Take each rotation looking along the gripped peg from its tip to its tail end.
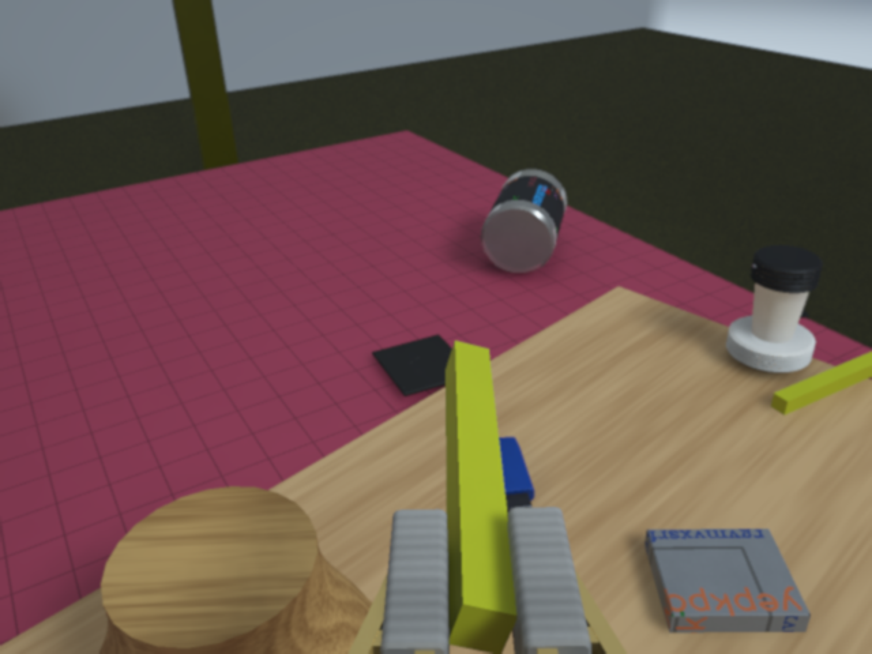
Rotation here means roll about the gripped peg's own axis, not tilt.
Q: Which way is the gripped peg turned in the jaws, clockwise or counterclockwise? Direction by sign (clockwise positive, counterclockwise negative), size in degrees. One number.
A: -17

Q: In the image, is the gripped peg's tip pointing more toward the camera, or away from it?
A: away

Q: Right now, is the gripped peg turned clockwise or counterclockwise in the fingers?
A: counterclockwise
